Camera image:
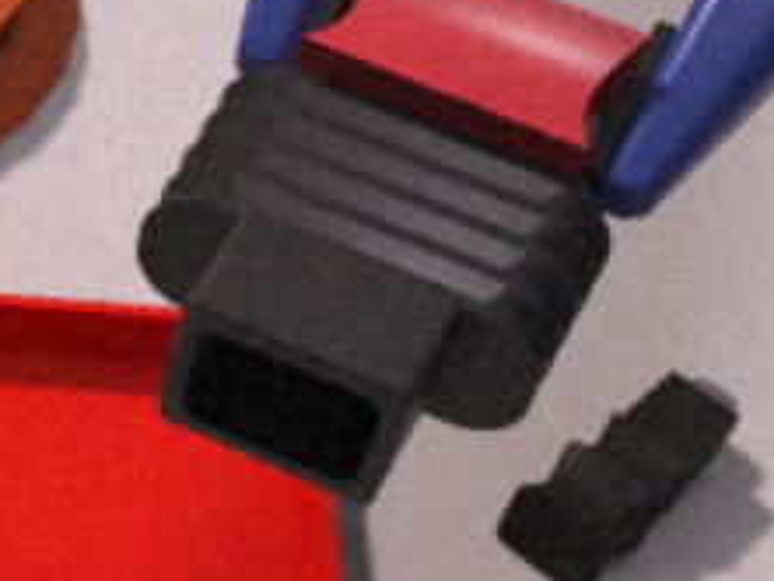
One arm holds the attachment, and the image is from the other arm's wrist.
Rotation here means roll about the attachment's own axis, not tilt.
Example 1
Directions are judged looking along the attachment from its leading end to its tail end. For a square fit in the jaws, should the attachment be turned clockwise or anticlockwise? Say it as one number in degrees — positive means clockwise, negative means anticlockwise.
-3

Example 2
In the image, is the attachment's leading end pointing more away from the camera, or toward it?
toward
